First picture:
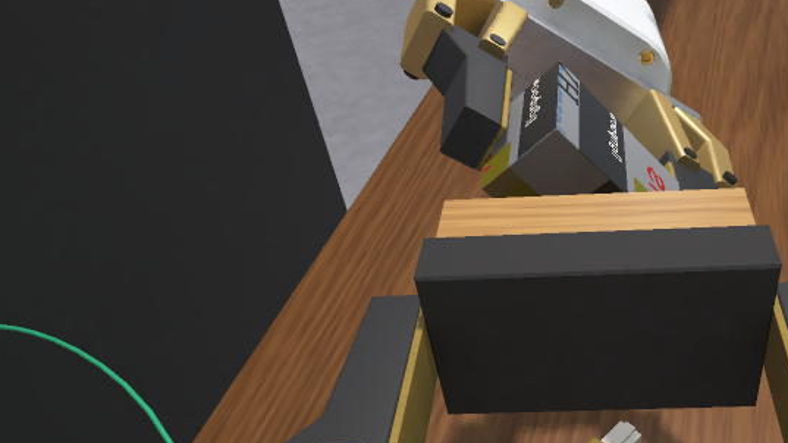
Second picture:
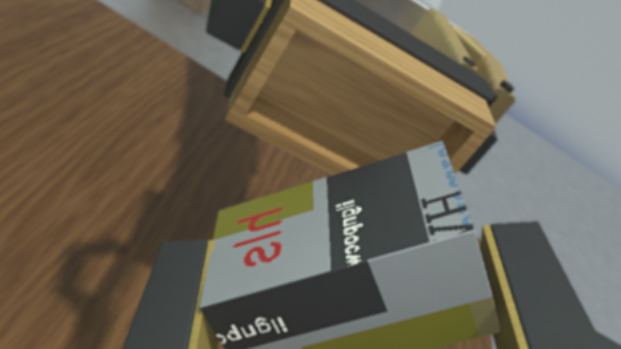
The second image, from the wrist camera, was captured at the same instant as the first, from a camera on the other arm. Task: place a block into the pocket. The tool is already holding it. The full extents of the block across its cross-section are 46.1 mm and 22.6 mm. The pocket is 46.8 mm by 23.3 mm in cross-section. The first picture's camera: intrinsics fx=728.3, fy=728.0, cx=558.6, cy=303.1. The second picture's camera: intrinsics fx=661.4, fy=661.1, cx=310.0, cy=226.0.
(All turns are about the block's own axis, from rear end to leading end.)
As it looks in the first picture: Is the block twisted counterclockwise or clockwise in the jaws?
clockwise

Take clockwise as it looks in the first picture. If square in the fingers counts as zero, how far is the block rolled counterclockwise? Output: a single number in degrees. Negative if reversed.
-15
